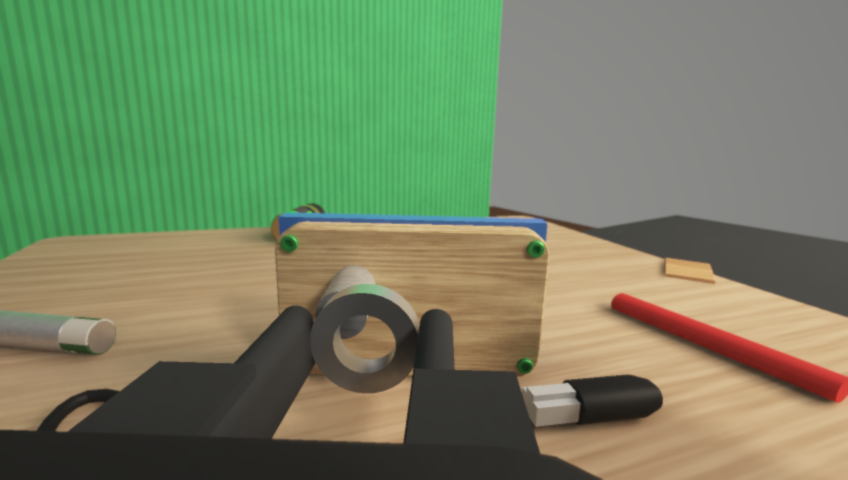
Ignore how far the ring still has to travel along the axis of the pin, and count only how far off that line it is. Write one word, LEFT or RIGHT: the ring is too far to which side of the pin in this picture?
RIGHT
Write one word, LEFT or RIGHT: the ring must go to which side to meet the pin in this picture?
LEFT
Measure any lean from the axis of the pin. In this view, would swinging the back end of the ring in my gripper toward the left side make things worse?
Yes
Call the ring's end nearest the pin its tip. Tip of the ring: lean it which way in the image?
Left
